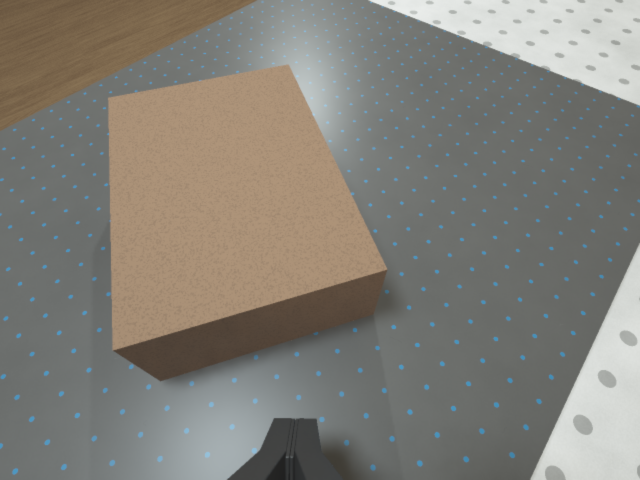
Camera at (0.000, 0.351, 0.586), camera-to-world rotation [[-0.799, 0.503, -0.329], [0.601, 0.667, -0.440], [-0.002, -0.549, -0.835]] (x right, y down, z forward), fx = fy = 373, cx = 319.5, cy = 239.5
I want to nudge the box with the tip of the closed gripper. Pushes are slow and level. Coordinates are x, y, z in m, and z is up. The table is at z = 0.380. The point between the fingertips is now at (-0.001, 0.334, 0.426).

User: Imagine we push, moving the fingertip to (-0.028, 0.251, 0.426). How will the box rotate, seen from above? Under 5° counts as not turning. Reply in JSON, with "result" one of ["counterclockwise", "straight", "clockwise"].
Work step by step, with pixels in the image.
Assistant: The push goes from (295, 442) to (245, 255).
In the image, it goes mostly up.
The center of mass is at (233, 200). Projected to the push's height, it's at (227, 179).
The push's line passes through the center of mass.
Pushing up, through the center of mass, slides it with almost no turn.
Answer: {"result": "straight"}
